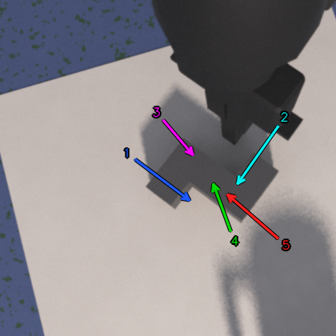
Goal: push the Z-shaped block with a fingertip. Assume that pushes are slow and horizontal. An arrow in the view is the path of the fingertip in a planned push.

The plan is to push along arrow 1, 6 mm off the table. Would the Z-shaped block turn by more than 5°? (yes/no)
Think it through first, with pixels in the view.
The push goes from [135, 159] to [189, 199].
In the view, it goes mostly right.
The center of mass is at [213, 181].
The push's line passes below the center of mass.
Pushing right, below the center of mass, turns it counterclockwise.
Answer: yes
